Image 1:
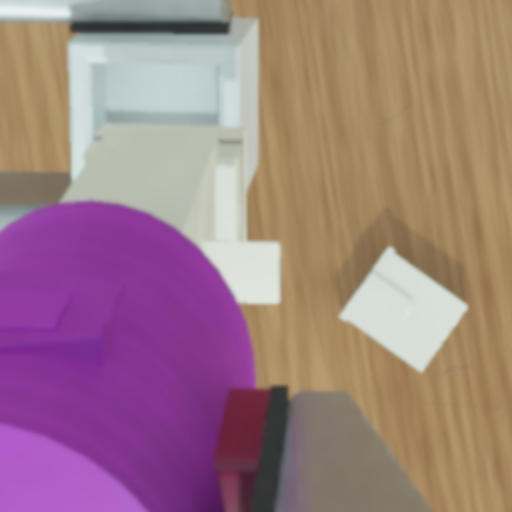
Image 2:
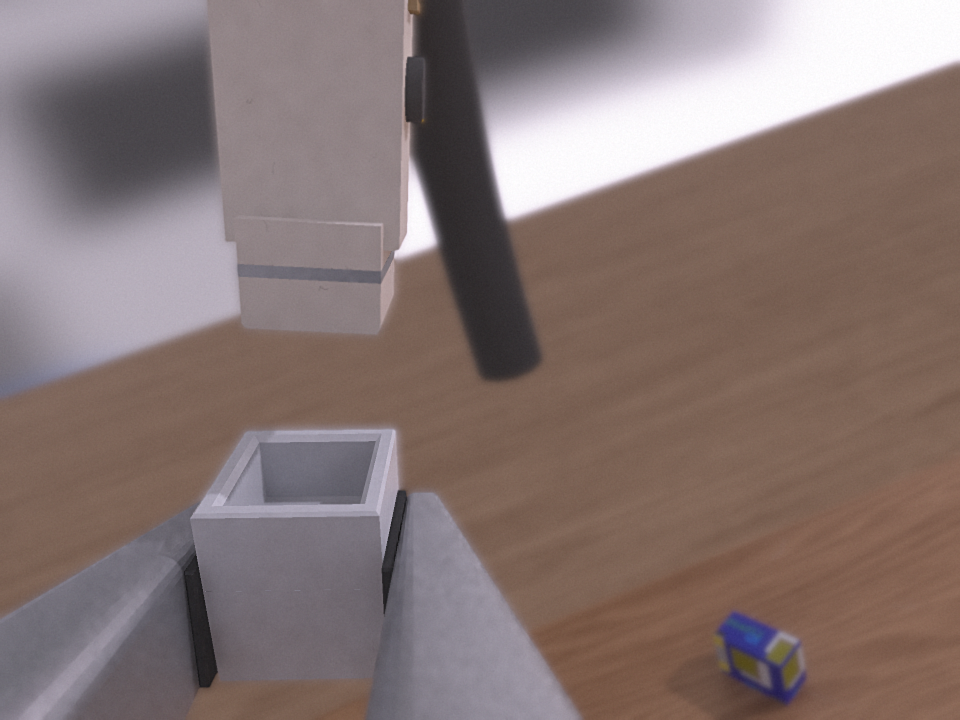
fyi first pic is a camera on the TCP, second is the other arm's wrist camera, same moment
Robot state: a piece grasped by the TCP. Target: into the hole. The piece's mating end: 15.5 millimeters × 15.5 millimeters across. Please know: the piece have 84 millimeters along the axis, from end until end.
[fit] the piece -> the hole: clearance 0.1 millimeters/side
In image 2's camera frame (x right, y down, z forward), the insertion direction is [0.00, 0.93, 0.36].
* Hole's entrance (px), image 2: [304, 466]
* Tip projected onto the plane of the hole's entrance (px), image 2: [336, 445]
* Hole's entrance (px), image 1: [154, 127]
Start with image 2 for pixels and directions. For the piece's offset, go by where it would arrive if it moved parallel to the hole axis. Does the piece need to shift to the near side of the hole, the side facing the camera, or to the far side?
near
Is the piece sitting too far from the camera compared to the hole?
Yes
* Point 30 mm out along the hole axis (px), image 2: [278, 225]
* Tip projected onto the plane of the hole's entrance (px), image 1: [199, 151]
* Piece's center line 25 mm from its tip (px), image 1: [142, 272]
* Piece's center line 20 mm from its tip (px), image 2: [320, 143]
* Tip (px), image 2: [324, 313]
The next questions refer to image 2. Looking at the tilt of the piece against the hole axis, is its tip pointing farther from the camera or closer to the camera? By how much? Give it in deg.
0 degrees
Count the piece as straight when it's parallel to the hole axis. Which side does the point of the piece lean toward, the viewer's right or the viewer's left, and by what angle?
The viewer's left, 4°
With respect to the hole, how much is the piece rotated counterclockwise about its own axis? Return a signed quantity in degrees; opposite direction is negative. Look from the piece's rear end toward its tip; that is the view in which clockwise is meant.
0
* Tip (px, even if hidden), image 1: [176, 189]
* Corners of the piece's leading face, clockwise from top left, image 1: [108, 124], [242, 128], [242, 252], [112, 249]
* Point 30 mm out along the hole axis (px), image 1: [105, 190]
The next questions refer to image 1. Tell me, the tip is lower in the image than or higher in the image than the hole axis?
Lower
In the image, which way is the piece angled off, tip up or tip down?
Tip up
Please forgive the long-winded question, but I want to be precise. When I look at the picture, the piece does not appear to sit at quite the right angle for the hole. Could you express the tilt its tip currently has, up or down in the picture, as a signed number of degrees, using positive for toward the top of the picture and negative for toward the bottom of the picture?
+3°
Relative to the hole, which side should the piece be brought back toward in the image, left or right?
Left
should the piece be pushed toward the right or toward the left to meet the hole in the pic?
toward the left
